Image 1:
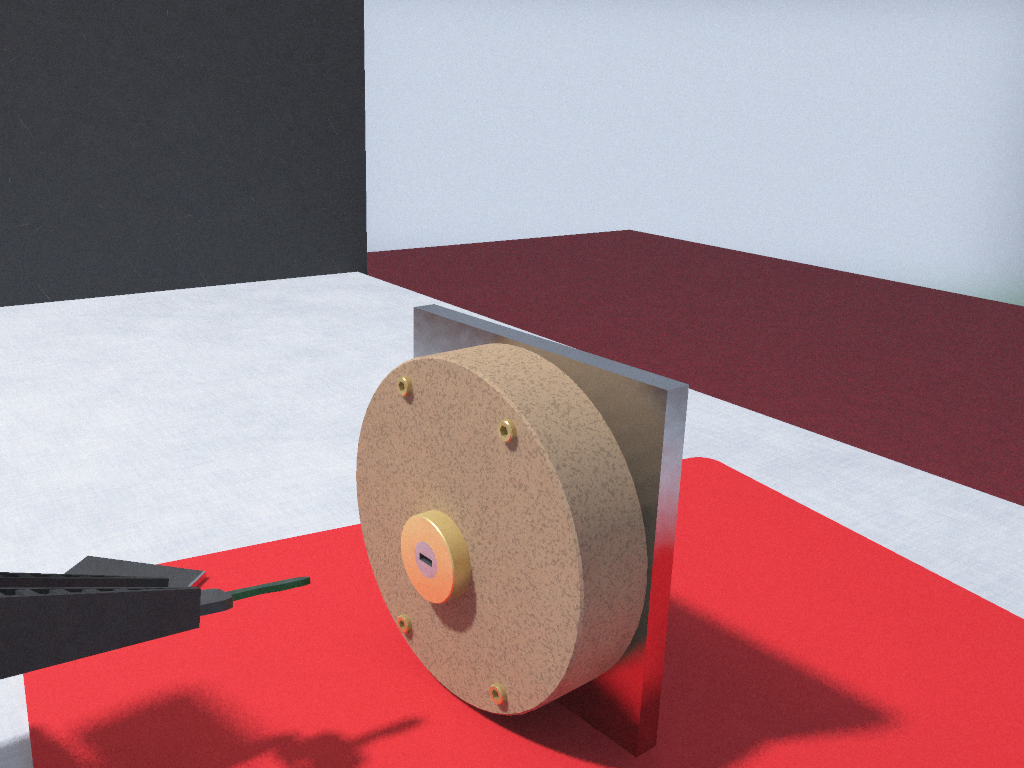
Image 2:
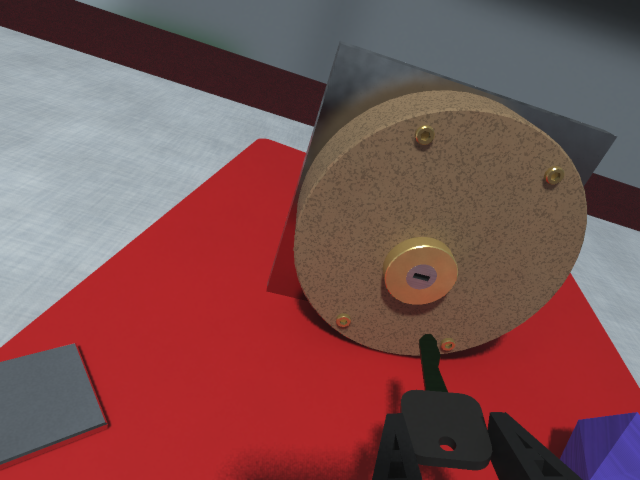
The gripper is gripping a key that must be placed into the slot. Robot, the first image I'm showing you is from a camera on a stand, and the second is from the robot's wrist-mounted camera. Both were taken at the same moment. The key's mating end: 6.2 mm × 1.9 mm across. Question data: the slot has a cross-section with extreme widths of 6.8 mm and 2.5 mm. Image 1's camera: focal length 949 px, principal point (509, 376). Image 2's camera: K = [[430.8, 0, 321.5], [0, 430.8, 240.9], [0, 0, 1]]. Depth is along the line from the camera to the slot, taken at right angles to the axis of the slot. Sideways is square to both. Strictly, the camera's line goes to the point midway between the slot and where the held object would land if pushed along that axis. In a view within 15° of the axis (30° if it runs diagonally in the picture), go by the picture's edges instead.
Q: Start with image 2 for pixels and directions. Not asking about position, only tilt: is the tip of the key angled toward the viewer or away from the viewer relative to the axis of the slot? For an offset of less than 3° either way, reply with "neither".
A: Away
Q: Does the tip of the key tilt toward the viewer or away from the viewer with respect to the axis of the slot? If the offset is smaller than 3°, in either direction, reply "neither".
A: Away
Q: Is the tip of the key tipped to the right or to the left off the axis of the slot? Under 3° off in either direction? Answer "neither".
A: Right
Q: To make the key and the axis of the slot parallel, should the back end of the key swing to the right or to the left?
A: Right
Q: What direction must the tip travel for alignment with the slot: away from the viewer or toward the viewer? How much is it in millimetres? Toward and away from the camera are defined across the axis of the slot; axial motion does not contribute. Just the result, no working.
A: Away, 6.4 mm
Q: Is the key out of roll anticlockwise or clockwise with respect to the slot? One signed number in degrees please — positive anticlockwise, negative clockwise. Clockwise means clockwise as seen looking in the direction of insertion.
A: 17
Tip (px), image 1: (309, 580)
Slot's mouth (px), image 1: (425, 559)
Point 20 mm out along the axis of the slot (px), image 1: (372, 578)
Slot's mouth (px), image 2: (421, 277)
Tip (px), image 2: (428, 336)
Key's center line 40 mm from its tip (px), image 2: (446, 444)
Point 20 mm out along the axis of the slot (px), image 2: (432, 310)
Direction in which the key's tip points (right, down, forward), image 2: [0.11, -0.44, 0.89]
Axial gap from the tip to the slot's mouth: 37.9 mm
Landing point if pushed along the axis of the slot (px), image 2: (407, 267)
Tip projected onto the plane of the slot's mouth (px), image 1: (412, 544)
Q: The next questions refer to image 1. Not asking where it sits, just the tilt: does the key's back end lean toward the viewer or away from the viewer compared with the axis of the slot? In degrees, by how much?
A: Away, 5°
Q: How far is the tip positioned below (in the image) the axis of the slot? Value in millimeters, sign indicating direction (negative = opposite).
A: -6.0
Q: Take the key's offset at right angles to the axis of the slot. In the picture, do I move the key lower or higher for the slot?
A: Move it lower in the picture.
